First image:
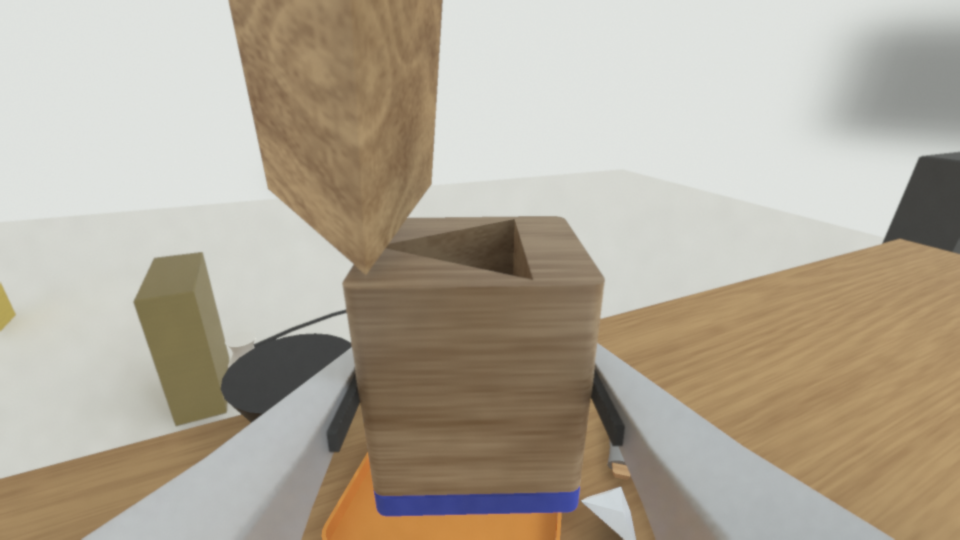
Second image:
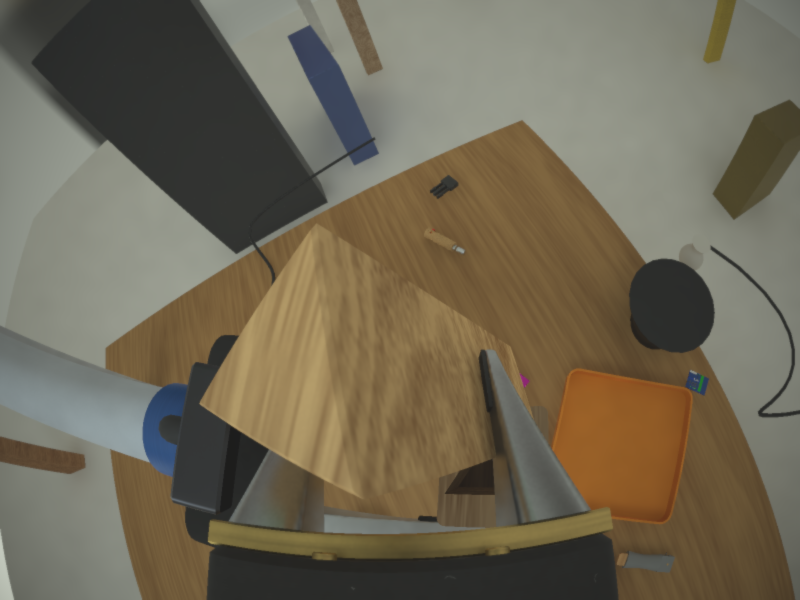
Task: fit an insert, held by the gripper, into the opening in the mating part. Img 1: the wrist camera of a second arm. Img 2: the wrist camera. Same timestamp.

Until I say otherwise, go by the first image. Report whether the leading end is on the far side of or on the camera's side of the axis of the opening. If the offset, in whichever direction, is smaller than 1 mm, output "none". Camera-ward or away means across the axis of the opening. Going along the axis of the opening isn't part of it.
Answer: Far side
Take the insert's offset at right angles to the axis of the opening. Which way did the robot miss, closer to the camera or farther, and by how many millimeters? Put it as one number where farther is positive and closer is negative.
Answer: +6 mm
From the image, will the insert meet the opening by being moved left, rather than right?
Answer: No
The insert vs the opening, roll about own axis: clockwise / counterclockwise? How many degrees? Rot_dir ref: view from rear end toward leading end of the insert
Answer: 14° clockwise
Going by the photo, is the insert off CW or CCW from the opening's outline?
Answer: It's off 14° CW.
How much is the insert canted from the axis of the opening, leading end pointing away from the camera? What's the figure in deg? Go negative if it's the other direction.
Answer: 17
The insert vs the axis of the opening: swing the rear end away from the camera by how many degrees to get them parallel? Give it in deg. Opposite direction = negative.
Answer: 17
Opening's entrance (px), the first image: (473, 244)
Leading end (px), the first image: (357, 213)
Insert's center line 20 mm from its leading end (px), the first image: (352, 138)
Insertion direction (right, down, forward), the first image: [0.01, 0.91, 0.41]
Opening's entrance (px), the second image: (493, 467)
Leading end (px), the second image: (499, 401)
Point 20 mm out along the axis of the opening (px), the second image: (493, 468)
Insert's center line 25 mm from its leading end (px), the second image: (481, 399)
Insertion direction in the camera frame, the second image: [0.25, 0.42, 0.87]
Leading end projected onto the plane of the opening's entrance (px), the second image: (499, 404)
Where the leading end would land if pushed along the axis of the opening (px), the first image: (361, 243)
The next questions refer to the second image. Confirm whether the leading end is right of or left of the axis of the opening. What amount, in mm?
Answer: 4 mm right
